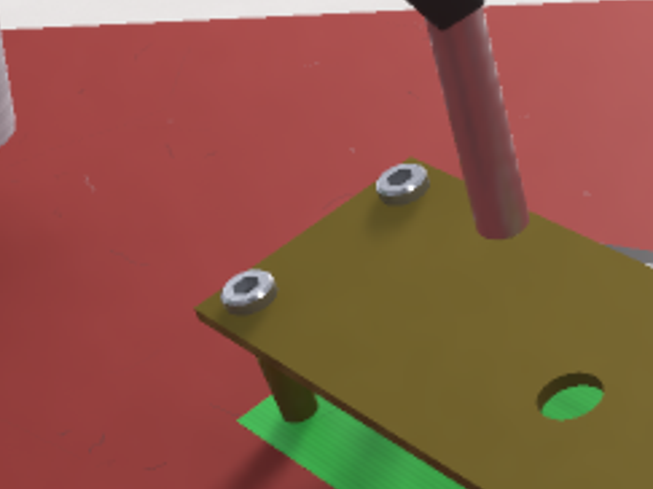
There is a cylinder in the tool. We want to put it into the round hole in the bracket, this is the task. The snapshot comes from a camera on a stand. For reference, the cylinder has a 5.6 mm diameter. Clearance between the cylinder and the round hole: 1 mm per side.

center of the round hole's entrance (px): (570, 395)
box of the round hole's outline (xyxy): [536, 372, 603, 419]
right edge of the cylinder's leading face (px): (529, 218)
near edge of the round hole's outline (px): (577, 417)
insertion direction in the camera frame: [0.24, 0.79, 0.57]
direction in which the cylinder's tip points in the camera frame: [0.16, 0.78, 0.60]
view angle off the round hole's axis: 51°
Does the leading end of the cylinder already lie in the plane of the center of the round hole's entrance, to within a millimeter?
no
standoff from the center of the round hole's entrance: 26 mm
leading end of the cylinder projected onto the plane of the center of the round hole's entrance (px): (565, 411)
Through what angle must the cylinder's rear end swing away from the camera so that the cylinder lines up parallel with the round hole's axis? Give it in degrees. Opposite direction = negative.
3
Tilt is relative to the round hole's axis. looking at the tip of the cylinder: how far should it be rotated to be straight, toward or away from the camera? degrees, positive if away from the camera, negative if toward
-3°
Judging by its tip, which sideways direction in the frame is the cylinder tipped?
Left
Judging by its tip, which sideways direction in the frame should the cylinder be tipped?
Right
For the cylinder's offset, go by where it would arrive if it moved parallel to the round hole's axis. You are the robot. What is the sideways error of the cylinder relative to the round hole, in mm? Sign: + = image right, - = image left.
-1 mm
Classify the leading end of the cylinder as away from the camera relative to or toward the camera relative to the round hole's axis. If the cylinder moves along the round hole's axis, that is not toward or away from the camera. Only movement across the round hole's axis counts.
toward
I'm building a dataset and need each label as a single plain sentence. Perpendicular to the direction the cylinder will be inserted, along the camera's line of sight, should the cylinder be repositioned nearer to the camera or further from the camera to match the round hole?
It should be repositioned further from the camera.
